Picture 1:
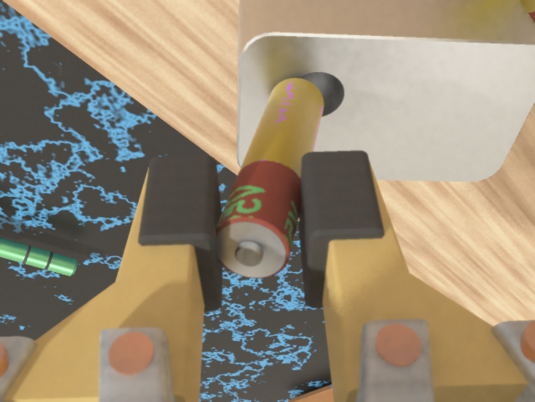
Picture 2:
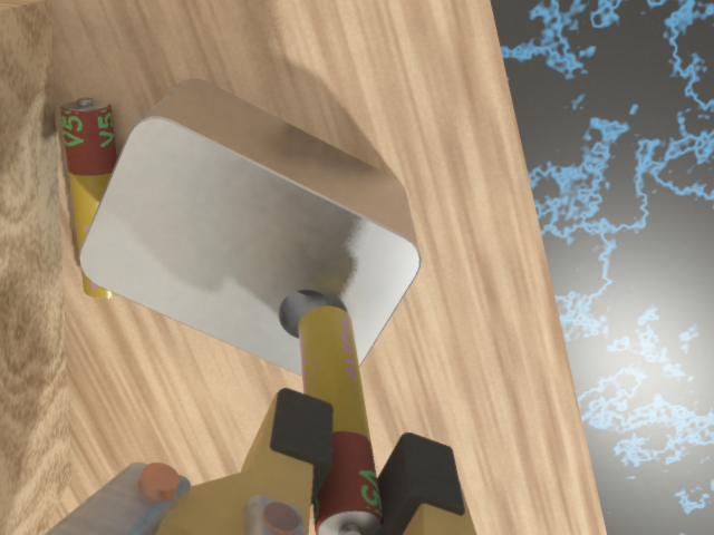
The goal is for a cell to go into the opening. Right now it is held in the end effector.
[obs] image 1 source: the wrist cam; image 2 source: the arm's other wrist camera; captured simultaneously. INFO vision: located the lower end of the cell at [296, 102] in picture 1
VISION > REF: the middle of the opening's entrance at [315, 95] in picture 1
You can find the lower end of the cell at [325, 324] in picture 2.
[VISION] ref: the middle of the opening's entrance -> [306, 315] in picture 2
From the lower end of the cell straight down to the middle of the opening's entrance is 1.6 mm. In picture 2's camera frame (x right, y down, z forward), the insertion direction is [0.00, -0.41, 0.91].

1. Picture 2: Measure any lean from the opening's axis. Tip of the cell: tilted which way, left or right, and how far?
7° to the left
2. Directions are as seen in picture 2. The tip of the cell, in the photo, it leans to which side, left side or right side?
left
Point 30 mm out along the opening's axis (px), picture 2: [297, 402]
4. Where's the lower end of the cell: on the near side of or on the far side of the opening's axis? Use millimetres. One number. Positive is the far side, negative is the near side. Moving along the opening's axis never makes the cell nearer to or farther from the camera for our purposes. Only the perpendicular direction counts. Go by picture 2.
1
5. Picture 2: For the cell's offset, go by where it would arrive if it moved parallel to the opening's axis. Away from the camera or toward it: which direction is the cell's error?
Away from the camera.
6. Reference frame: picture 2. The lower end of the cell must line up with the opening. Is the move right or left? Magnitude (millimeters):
Left, 4 mm
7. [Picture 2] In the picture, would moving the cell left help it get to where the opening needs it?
Yes
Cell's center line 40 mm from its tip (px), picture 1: [256, 231]
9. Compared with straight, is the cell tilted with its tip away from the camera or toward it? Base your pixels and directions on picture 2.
It's tilted with its tip toward the camera.
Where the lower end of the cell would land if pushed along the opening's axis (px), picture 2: [325, 320]
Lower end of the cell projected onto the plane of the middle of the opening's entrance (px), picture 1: [296, 97]
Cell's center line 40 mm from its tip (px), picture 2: [346, 505]
